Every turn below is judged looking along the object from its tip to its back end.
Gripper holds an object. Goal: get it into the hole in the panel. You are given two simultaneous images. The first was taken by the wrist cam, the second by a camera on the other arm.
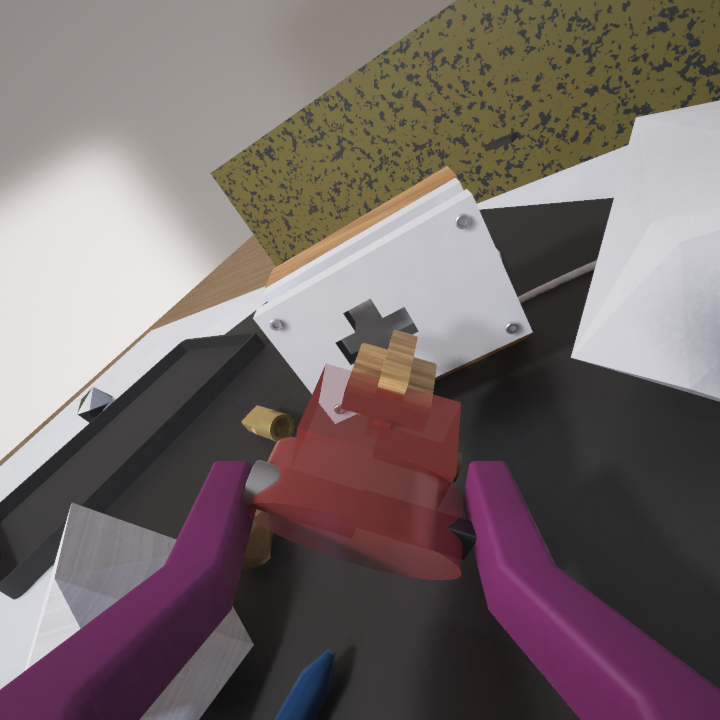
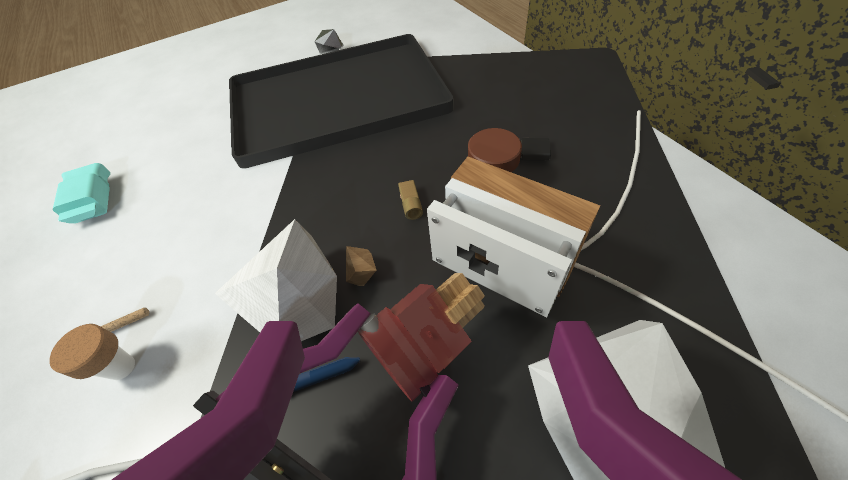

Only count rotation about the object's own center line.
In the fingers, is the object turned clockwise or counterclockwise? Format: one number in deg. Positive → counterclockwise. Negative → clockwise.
11
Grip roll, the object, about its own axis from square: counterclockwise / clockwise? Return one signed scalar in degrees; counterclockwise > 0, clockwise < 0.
11
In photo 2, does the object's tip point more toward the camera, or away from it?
away
